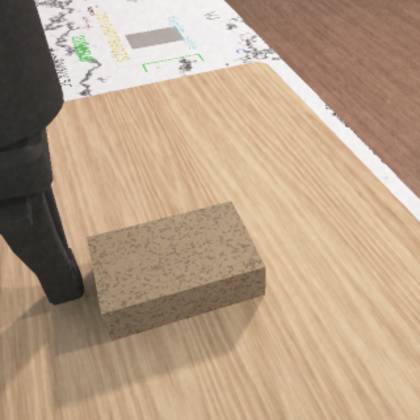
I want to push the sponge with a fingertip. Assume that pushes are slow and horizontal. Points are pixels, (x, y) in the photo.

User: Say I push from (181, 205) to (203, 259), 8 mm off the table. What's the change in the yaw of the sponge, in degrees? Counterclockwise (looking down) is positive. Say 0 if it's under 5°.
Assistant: -24
